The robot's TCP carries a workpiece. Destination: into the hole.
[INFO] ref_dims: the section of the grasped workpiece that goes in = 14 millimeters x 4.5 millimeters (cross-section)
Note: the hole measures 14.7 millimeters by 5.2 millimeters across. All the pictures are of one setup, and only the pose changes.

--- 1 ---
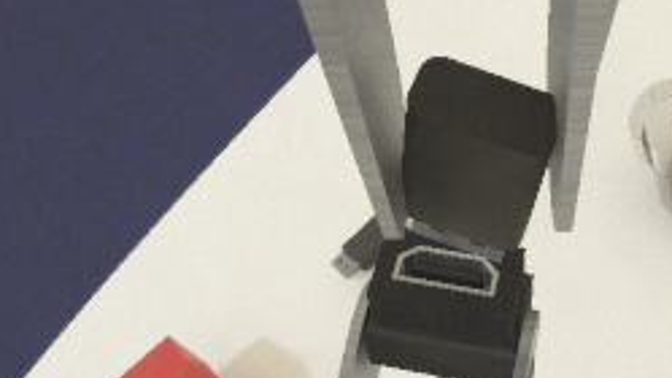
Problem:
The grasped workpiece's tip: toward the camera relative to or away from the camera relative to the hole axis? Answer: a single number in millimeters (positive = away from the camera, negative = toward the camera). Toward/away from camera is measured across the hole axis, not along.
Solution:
-0.6
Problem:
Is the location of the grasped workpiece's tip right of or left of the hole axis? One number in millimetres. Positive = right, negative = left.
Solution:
+2.4
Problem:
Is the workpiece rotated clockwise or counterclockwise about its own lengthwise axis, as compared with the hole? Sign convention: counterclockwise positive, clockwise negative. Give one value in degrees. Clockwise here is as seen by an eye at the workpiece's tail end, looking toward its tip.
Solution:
-7
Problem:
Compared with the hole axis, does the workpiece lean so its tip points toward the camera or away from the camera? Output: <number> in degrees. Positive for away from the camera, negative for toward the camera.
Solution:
+9
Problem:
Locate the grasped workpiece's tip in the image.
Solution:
(460, 235)
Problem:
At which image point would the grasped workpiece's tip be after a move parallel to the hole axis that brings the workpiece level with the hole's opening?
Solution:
(462, 271)

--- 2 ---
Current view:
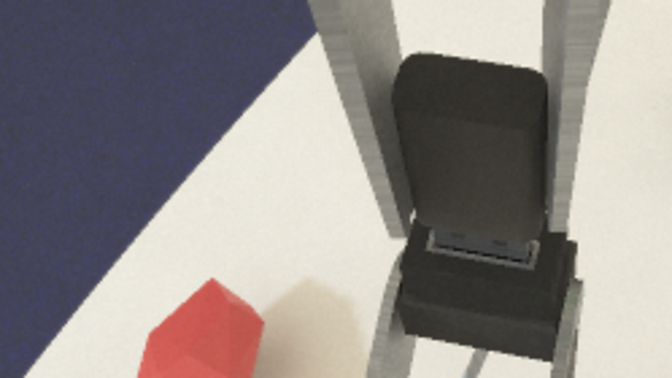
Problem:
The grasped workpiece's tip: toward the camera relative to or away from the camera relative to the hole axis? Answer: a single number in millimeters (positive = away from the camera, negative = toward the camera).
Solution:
0.0
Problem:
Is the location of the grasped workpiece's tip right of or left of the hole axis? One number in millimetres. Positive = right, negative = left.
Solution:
0.0
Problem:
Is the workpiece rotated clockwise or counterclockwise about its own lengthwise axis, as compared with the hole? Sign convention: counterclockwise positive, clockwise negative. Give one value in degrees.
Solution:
0
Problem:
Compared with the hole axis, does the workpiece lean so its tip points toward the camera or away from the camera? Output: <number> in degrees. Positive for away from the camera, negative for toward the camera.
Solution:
0
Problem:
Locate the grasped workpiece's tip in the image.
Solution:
(484, 239)
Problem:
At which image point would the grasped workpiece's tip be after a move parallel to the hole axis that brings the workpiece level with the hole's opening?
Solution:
(484, 240)

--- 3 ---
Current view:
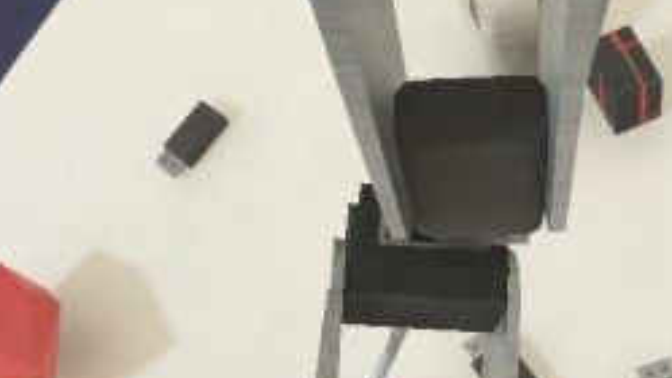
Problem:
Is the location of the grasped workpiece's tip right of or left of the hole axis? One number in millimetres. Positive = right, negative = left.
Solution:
+7.1
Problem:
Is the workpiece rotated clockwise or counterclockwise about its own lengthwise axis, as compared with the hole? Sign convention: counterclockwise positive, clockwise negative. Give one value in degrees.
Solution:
+2
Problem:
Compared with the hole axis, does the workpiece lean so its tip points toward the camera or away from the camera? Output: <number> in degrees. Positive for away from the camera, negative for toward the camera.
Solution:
+6
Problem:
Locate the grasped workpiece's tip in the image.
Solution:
(481, 232)
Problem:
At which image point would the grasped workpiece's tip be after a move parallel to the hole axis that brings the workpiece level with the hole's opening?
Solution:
(480, 237)

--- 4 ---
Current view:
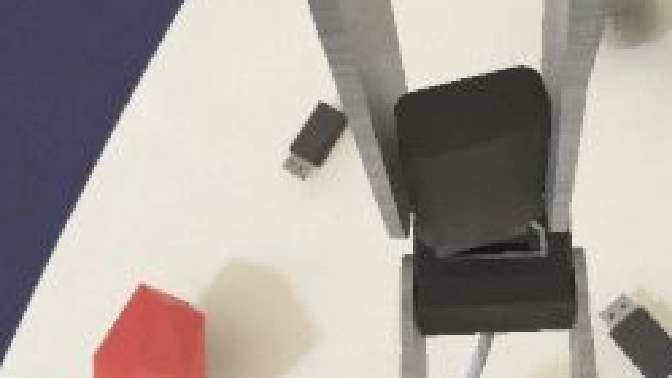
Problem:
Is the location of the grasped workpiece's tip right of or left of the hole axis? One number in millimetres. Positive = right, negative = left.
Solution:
-1.9
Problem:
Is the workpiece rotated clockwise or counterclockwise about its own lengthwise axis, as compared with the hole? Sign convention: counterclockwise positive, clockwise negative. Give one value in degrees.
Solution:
+14
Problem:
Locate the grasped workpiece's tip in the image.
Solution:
(478, 232)
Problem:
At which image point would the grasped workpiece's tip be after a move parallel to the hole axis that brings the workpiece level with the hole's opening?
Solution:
(478, 238)

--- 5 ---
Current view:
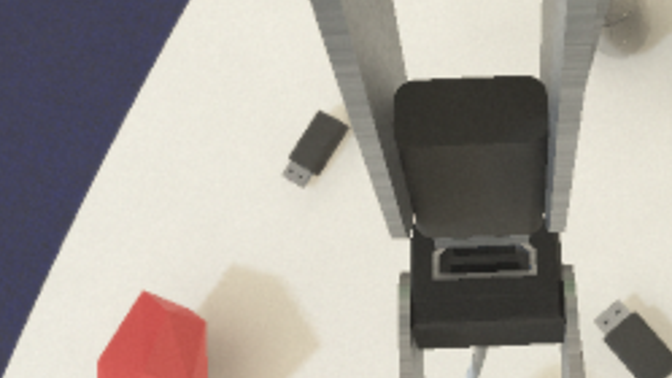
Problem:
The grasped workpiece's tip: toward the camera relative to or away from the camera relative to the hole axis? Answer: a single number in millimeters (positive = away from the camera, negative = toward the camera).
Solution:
0.0
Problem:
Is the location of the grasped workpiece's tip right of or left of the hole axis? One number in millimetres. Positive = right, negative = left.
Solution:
0.0
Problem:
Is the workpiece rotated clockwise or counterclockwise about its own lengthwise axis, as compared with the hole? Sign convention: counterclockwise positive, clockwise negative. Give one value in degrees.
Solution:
0
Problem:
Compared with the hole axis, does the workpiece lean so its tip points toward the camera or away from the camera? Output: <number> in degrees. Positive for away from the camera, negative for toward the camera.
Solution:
0
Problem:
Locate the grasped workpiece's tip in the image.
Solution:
(481, 232)
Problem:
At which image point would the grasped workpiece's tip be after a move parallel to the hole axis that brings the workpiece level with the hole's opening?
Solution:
(484, 257)

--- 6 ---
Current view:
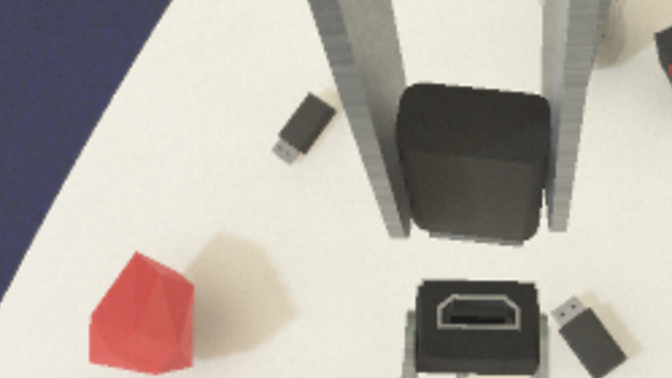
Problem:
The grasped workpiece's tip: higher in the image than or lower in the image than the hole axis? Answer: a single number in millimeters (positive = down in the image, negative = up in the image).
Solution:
+0.1
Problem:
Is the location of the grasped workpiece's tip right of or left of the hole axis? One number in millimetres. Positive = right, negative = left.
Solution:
-1.6
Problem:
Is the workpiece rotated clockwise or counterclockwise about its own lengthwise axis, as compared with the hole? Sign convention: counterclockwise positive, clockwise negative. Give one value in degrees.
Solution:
-5
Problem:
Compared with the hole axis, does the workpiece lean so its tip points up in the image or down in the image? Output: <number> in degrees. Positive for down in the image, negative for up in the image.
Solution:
0
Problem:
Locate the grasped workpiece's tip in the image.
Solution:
(477, 228)
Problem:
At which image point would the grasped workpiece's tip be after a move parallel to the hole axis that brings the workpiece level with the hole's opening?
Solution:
(470, 312)

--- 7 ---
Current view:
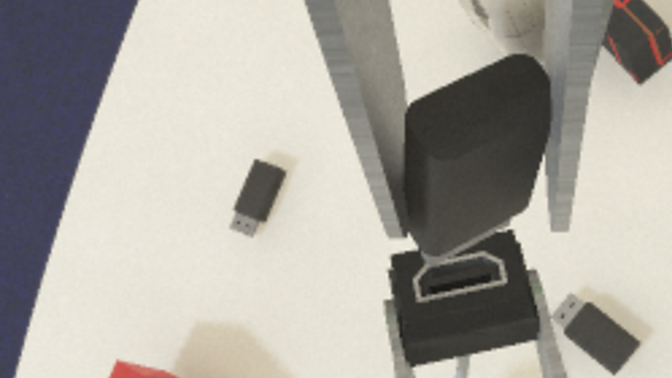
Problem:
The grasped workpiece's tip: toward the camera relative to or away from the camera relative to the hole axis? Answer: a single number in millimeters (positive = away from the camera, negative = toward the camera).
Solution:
-4.6
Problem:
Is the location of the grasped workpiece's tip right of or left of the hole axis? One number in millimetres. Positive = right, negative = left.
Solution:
+1.6
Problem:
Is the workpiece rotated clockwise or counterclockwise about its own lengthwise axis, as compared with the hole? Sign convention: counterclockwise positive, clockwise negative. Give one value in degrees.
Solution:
+20
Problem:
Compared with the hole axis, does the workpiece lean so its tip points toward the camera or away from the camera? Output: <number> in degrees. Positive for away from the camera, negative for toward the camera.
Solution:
0
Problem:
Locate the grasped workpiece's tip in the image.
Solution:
(462, 235)
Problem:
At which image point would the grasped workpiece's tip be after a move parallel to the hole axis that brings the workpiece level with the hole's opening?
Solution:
(471, 297)

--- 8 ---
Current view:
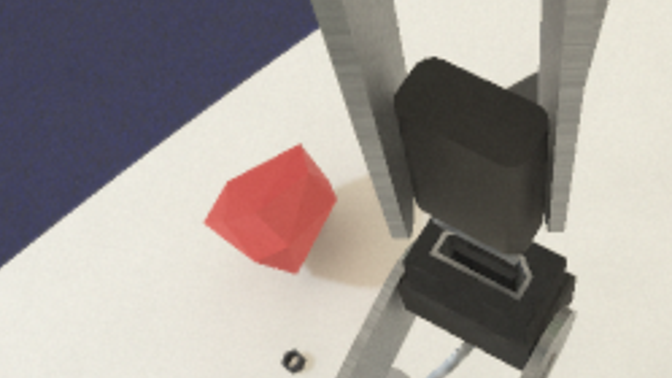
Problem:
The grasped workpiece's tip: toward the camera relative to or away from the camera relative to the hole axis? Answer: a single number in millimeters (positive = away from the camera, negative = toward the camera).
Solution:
-0.1
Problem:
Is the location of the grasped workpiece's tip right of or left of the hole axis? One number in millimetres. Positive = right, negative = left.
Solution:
0.0
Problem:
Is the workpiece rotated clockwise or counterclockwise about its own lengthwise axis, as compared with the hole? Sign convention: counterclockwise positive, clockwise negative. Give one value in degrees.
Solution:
0
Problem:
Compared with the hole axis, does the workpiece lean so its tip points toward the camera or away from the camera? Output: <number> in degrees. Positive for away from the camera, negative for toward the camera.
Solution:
0
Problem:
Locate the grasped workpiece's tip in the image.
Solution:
(481, 232)
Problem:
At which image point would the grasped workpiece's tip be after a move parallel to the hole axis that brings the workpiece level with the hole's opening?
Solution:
(484, 259)
